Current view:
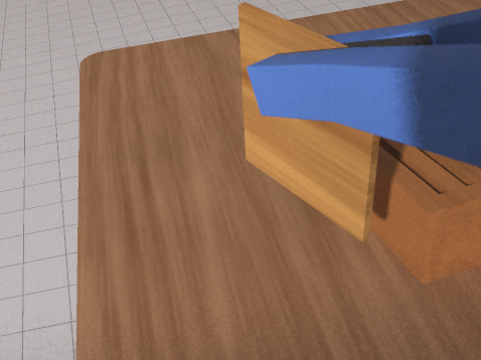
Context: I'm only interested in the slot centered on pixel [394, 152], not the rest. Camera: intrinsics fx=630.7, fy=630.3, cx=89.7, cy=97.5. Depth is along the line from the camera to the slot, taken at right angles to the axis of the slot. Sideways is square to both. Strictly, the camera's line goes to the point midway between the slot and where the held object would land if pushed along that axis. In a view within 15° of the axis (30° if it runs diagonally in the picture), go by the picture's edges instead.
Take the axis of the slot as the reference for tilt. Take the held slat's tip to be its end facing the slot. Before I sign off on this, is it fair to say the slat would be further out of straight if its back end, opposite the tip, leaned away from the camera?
No

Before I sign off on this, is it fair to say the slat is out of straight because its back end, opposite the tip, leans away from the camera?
No

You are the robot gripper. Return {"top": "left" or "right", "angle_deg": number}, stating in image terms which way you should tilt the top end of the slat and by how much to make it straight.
{"top": "left", "angle_deg": 2}

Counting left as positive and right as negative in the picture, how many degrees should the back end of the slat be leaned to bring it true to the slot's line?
2°

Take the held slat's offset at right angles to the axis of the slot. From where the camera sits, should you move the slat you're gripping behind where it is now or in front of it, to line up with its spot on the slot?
Behind

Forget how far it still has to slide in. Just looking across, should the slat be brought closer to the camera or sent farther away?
farther away

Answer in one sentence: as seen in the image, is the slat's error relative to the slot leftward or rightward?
Its error is leftward.

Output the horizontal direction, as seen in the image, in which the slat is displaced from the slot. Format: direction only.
left

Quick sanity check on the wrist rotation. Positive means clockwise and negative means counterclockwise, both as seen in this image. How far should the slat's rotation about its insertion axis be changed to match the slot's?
18°
